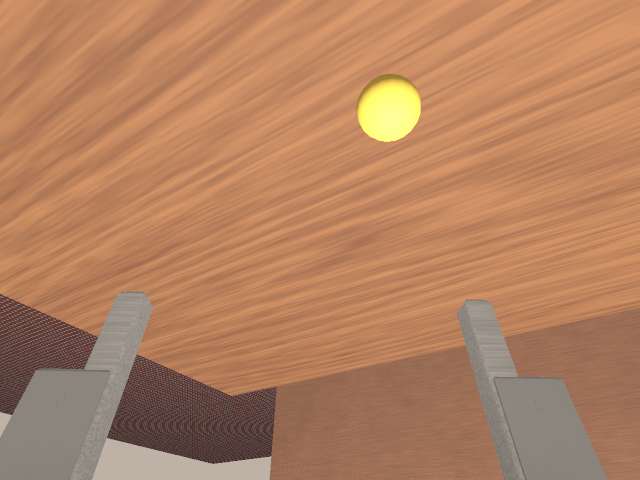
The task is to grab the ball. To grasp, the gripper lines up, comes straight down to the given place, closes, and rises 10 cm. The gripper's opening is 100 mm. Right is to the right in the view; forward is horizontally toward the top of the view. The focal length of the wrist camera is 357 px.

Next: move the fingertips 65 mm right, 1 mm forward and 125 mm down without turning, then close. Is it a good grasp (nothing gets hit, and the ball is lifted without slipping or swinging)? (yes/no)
yes

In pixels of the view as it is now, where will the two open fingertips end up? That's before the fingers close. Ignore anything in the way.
[339, 102] and [517, 109]

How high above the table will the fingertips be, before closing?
18 mm
